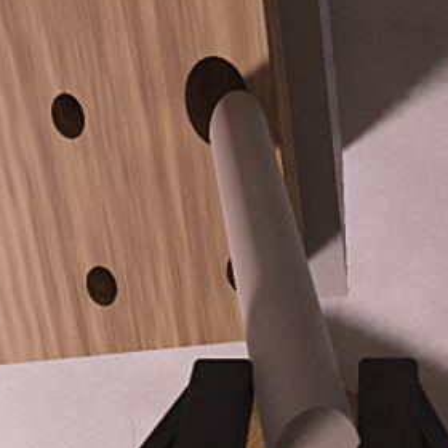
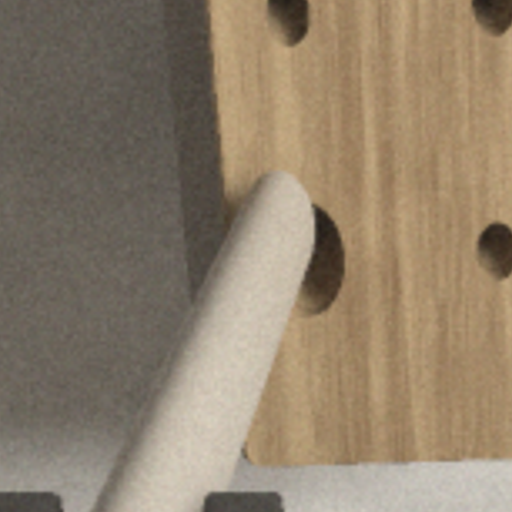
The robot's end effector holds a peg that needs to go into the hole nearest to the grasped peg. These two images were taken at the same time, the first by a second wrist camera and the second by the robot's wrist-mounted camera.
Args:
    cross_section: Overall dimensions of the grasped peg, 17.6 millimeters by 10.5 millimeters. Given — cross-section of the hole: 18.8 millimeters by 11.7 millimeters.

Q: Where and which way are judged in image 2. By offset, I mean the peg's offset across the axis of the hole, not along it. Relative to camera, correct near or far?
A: Far
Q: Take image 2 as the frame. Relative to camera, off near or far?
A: Near
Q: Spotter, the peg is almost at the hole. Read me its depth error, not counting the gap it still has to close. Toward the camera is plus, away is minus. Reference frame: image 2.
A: +5.7 mm
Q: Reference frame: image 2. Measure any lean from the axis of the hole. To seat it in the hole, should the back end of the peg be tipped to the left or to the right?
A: right
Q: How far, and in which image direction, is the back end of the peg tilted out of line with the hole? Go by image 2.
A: 11° to the left
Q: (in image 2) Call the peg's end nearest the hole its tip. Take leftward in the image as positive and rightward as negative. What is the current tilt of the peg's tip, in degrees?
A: -11°
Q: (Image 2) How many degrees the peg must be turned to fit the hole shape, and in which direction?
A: 4° counterclockwise
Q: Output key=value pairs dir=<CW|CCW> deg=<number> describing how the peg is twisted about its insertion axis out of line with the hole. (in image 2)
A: dir=CW deg=4
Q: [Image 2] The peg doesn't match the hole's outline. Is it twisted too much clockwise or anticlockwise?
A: clockwise
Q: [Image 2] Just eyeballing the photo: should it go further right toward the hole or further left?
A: It should go further right.
